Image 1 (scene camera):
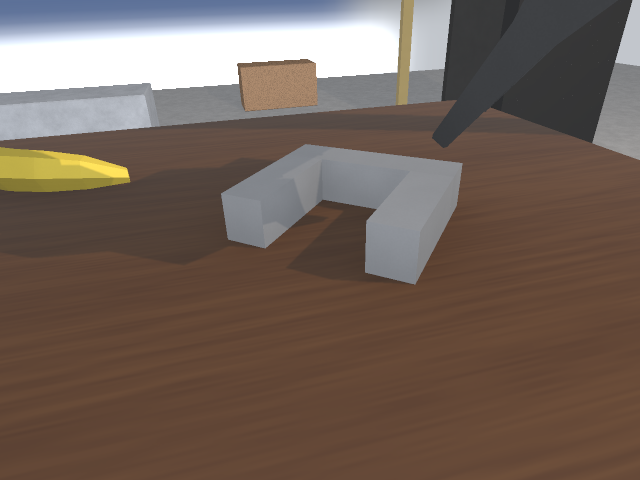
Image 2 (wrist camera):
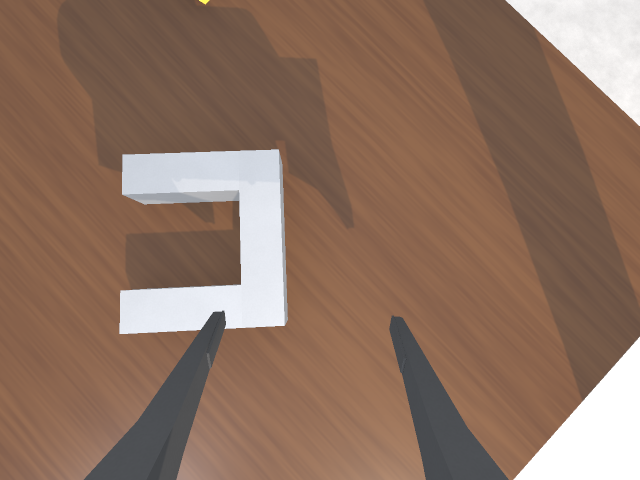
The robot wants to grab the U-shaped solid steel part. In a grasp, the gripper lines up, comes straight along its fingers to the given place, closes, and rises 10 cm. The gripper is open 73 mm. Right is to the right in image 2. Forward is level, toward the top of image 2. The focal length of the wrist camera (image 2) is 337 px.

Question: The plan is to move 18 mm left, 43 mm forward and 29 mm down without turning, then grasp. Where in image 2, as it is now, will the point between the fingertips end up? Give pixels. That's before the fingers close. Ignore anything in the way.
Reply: (275, 231)

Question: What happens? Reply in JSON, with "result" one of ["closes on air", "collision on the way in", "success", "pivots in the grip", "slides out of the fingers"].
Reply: {"result": "success"}

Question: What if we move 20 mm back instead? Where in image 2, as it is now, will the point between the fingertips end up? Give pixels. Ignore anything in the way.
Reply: (308, 366)

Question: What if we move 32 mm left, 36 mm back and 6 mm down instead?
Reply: (237, 400)
